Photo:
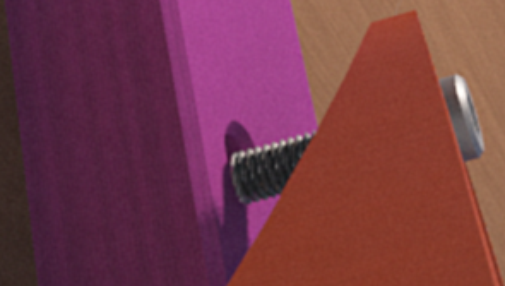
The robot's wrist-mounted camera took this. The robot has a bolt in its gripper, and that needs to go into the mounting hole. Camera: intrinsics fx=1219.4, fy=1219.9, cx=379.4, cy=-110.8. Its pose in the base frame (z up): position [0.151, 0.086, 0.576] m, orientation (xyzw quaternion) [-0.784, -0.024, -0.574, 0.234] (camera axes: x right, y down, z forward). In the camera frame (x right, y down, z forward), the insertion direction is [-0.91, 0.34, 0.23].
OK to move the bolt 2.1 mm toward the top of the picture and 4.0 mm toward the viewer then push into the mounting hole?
Not yet. That move goes the wrong way. Tilt the bolt's back end 2° toward the top of the picture and 8° toward the viewer, pivoting on its tip. Move the bolt 2.1 mm toward the top of the picture and 4.0 mm away from the viewer. Then slide it straight in.

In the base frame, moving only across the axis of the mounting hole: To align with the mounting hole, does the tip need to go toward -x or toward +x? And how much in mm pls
+x, 3.4 mm

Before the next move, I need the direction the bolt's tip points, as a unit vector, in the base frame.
[-0.14, 0.01, -0.99]

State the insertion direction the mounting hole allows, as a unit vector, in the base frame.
[0.00, 0.00, -1.00]

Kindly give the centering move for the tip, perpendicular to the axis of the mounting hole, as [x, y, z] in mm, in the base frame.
[3.4, 3.0, 0.0]

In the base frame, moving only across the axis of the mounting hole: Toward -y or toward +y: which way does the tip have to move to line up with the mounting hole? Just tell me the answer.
+y
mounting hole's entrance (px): (243, 158)
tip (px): (239, 179)
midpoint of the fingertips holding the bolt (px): (423, 103)
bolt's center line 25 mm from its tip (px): (453, 119)
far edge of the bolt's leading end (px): (245, 177)
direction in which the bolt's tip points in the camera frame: [-0.95, 0.29, 0.11]

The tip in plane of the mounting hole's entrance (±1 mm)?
yes
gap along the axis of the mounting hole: 0.5 mm
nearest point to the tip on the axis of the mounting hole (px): (247, 156)
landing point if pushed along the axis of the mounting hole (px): (234, 181)
